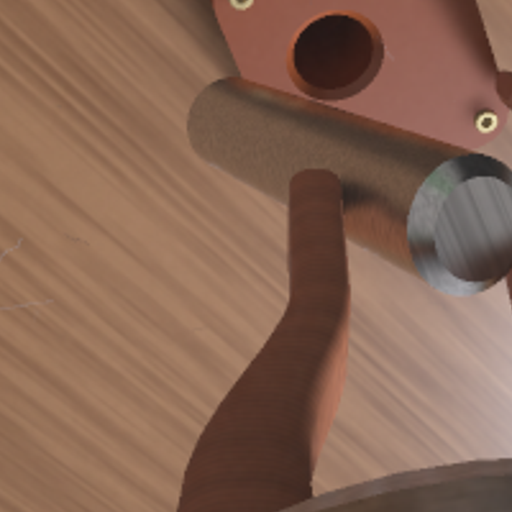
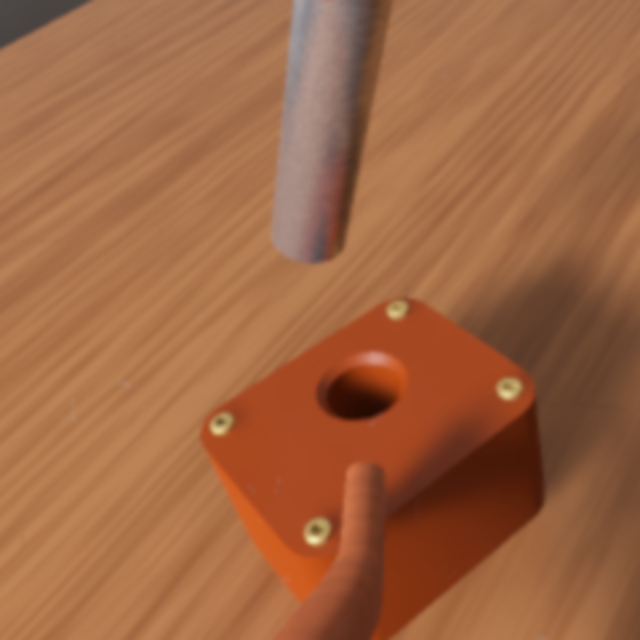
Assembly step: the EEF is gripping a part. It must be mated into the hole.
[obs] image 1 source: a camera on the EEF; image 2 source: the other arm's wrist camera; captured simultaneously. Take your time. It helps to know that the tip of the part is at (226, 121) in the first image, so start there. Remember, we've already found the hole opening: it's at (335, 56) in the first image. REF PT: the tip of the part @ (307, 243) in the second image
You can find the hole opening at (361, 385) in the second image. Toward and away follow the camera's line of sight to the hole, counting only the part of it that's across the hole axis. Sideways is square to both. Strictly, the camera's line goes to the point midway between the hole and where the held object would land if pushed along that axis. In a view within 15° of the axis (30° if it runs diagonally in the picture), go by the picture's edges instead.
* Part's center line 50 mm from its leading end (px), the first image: (371, 183)
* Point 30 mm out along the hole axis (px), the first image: (378, 134)
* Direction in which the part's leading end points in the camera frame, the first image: [-0.38, -0.03, 0.92]
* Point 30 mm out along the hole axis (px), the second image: (326, 265)
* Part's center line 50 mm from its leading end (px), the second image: (341, 14)
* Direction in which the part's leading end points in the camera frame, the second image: [-0.19, 0.64, 0.74]
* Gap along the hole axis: 20.2 mm
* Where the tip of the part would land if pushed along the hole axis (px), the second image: (330, 318)
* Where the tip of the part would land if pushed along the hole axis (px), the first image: (211, 68)
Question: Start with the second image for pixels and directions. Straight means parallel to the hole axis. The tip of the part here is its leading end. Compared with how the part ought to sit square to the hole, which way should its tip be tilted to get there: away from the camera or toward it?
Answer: Toward it
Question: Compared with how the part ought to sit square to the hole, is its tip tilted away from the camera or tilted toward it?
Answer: Away from the camera
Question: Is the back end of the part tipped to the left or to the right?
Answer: right
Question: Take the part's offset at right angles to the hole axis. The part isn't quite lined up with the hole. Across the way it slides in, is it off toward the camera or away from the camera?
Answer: away
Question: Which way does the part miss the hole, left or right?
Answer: left
